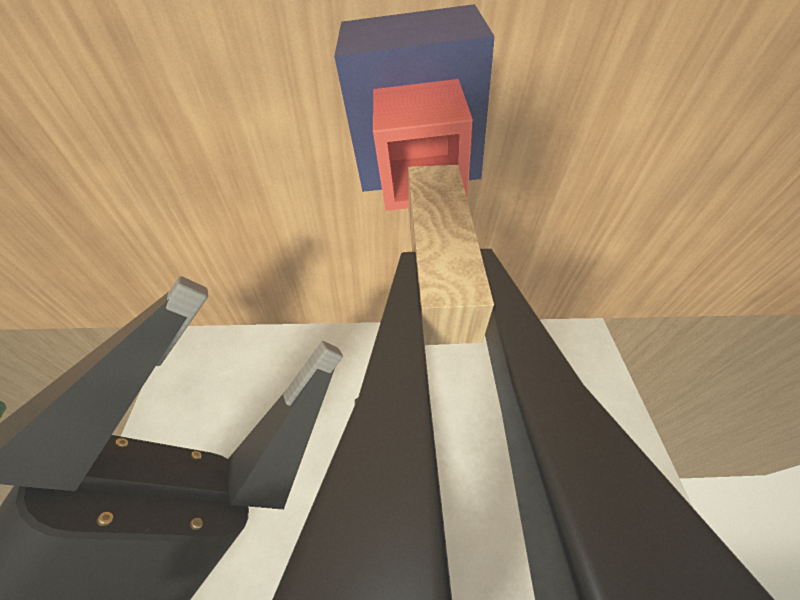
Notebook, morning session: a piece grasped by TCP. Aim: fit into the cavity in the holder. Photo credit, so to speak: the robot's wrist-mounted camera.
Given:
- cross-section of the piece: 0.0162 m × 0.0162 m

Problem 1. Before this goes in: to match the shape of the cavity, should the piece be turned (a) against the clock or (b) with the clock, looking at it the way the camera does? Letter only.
a

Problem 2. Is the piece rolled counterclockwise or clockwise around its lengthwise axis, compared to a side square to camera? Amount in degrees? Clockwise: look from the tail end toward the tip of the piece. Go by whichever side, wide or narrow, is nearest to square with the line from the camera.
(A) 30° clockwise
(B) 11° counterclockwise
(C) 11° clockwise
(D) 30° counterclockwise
C

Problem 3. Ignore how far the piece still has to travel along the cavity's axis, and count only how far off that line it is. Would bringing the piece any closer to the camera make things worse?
No

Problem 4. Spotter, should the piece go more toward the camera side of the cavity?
Yes

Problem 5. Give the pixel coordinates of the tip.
(431, 187)

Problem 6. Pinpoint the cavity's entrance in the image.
(424, 170)

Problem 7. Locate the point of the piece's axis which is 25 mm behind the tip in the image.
(439, 236)

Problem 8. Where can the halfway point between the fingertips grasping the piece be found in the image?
(444, 261)

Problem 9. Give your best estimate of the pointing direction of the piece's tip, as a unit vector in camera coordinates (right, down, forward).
[-0.04, -0.78, 0.62]

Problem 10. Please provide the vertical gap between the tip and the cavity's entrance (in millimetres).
3.1 mm

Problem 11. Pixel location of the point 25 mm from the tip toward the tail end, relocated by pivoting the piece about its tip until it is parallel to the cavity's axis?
(439, 236)

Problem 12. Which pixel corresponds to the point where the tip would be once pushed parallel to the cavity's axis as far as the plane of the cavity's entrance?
(431, 181)

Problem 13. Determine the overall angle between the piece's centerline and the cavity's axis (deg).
0°
